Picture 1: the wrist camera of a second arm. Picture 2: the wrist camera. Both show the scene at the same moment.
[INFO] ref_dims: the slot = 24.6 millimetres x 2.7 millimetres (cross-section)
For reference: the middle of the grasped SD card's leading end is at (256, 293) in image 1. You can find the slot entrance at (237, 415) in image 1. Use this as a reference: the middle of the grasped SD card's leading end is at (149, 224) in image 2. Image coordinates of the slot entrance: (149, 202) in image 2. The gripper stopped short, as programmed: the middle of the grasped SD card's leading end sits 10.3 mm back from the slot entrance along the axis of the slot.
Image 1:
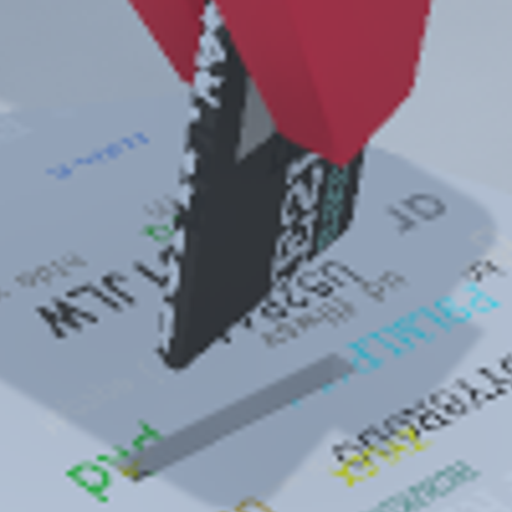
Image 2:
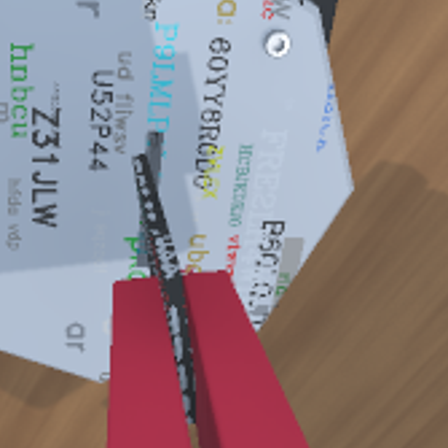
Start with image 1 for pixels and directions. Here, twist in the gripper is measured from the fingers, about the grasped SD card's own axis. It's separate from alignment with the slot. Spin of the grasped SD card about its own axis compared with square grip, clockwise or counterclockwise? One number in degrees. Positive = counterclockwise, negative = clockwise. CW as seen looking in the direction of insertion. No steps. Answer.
5
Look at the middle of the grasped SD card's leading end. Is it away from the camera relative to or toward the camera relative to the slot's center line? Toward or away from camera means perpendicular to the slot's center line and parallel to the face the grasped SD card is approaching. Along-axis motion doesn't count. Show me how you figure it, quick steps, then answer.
Image 1: leading end at (256, 293), slot at (237, 415)
Image 2: leading end at (149, 224), slot at (149, 202)
Let g be the gap along the axis, d the offset away from image 1's camera, and s the offset to the right in image 1
s ≈ -0.2 mm
In image 1 it looks 9.3 mm out along the axis: 0.79 g + 0.61 d = 9.3
In image 2 it looks 3.3 mm out along the axis: 0.46 g - 0.83 d - 0.32 s = 3.3
Solving: g = 10.4 mm, d = 1.8 mm
So: Away
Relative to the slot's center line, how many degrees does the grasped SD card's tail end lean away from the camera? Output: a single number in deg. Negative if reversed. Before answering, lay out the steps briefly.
Leading end at (256, 293)
10 mm back along its center line: (273, 186)
If it were straight, that would be at (275, 184)
The difference has a component of 2.6 px toward the camera
At about 7.49 px/mm, that's 2.6 / 7.49 = 0.3 mm
Its tail end leans asin(0.3 / 10) = 2° that way, so its leading end points away from the camera
So: -2
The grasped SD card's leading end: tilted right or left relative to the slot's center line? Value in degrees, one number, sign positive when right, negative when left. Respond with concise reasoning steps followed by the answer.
Leading end at (256, 293)
10 mm back along its center line: (273, 186)
If it were straight, that would be at (275, 184)
The difference has a component of 1.4 px left
At about 13.59 px/mm, that's 1.4 / 13.59 = 0.1 mm
Its tail end leans asin(0.1 / 10) = 1° that way, so its leading end points right
So: 1
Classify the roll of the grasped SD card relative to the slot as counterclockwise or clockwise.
Counterclockwise
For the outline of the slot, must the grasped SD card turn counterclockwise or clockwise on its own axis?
Clockwise
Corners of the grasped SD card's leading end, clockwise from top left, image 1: (155, 362), (327, 218), (350, 229), (178, 374)
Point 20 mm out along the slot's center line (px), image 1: (275, 201)
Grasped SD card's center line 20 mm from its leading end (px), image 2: (168, 299)
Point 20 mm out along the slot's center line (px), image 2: (165, 264)
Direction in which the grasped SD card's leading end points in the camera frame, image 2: [-0.12, -0.58, 0.81]
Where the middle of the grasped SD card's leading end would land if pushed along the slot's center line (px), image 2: (141, 195)
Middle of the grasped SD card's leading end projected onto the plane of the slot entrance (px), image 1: (237, 400)
